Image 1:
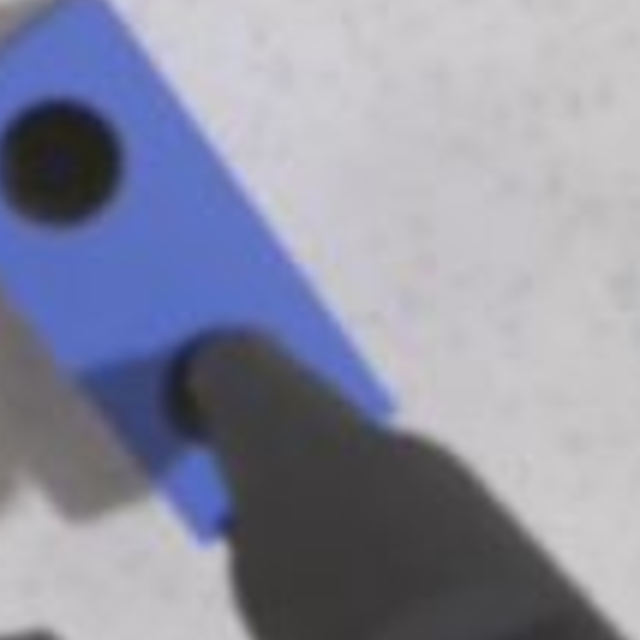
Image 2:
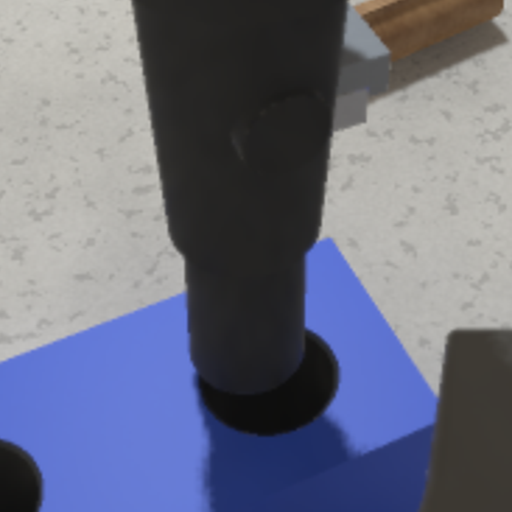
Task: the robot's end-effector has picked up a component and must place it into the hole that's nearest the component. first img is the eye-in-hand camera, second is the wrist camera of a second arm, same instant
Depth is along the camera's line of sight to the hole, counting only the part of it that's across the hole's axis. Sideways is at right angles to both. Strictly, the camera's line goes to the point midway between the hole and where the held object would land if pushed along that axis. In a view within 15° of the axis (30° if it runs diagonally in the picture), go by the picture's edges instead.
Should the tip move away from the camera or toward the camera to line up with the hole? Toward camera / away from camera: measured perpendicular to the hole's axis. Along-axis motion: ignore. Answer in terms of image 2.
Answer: Toward

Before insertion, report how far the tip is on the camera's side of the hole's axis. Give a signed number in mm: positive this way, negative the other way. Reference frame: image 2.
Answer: -2.0

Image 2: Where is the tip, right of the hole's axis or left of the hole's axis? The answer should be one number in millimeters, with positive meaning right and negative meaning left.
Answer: -2.0

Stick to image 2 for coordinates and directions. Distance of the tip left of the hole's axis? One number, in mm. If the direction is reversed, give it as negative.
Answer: 2.0

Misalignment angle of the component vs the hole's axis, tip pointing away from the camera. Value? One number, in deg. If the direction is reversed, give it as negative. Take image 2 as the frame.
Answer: -1

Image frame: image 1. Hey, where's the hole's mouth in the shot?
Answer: [225, 390]

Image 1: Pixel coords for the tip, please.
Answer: [241, 373]

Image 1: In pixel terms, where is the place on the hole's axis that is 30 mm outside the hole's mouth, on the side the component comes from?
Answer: [275, 479]

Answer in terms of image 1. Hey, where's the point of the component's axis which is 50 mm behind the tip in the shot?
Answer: [366, 560]

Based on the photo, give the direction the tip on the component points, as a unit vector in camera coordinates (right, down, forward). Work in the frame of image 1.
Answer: [-0.10, -0.29, 0.95]

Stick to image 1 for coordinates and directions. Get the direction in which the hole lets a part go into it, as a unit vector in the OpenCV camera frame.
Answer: [-0.06, -0.25, 0.97]

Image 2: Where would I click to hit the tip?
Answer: [247, 350]

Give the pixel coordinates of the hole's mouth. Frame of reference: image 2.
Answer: [269, 376]

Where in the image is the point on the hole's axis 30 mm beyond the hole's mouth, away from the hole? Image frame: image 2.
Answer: [251, 160]

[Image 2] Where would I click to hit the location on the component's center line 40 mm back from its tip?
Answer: [241, 30]

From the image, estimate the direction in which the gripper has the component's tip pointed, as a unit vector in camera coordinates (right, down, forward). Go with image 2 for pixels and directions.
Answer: [-0.05, 0.77, 0.64]

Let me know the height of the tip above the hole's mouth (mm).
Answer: 1.9 mm

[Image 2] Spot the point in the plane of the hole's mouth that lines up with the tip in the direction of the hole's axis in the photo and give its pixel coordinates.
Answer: [248, 362]

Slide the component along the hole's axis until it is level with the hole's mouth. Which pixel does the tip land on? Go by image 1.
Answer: [238, 368]

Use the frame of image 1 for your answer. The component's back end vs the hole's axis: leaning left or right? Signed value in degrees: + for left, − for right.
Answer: -1

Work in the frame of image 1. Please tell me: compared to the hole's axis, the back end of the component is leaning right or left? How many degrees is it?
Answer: Right, 1°
